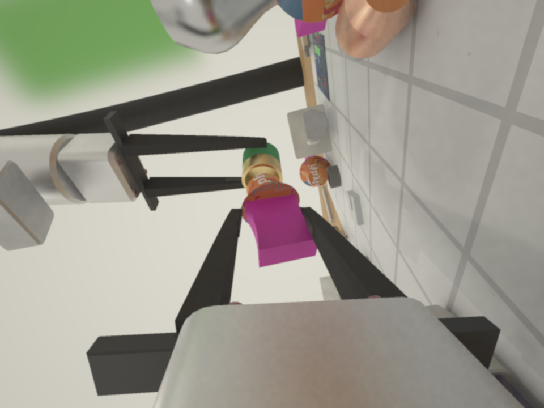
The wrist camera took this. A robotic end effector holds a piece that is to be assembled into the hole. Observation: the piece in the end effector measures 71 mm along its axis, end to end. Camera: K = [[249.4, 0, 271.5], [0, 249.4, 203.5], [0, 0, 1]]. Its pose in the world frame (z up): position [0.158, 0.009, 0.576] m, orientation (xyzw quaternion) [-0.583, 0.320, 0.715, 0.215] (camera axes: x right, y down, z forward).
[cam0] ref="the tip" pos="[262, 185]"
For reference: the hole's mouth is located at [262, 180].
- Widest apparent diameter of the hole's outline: 35 px
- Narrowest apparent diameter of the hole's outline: 27 px
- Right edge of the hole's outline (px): [279, 179]
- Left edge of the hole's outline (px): [244, 181]
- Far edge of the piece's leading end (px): [263, 197]
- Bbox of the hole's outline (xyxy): [244, 166, 279, 193]
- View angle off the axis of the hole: 39 deg
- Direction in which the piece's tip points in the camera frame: [-0.26, -0.65, 0.71]
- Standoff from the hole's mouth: 14 mm
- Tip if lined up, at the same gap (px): [262, 191]
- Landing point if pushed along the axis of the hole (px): [262, 175]
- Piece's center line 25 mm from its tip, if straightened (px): [264, 207]
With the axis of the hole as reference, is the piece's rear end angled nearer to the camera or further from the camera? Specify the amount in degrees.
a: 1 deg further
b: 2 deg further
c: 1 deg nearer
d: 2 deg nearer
d
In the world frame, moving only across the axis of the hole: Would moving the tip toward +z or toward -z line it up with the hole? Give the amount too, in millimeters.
2 mm +z
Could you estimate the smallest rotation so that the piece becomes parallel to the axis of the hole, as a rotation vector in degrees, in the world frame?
[-12, 0, 0]
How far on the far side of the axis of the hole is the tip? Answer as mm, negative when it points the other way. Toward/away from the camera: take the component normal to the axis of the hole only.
-6
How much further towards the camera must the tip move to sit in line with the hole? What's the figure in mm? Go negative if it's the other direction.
-6
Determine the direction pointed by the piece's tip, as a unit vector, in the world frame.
[0.01, 0.98, 0.20]
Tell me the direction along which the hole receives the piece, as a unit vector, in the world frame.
[0.00, 1.00, 0.00]
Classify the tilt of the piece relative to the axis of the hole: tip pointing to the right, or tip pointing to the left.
Left
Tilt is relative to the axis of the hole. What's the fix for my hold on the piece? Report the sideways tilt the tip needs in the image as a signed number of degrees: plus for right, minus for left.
11°
